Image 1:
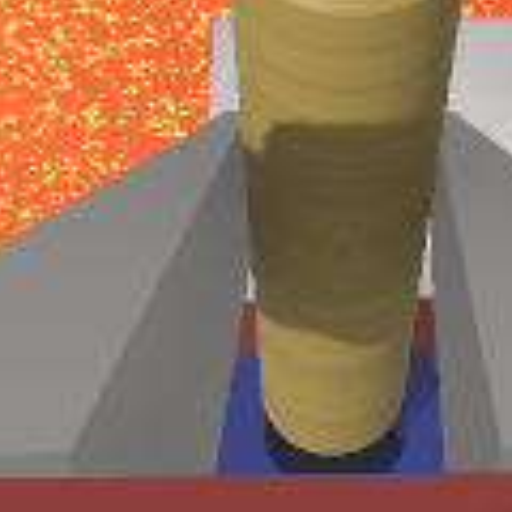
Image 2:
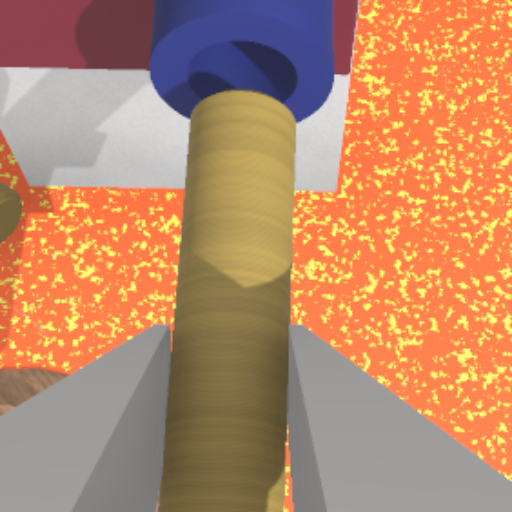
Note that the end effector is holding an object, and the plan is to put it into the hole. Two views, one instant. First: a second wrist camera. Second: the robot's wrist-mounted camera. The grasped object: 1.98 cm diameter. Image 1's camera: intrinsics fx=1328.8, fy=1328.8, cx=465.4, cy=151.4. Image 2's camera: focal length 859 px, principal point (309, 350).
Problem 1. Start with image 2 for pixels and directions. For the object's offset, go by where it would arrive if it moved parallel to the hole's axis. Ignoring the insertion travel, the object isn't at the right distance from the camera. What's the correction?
Bring it closer to the camera.
